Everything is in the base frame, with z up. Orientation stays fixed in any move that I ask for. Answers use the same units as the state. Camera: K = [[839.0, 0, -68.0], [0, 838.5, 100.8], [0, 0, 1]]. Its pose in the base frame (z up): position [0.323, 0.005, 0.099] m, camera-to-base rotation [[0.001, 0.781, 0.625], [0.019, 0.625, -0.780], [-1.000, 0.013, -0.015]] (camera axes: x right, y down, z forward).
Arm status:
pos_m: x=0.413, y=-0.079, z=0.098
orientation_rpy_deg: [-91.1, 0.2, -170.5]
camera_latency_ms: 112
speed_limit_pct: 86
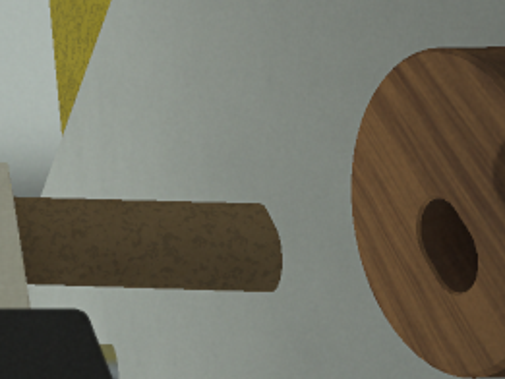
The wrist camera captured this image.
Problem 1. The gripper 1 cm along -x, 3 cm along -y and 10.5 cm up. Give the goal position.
x=0.403, y=-0.109, z=0.203

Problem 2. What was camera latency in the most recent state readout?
112 ms
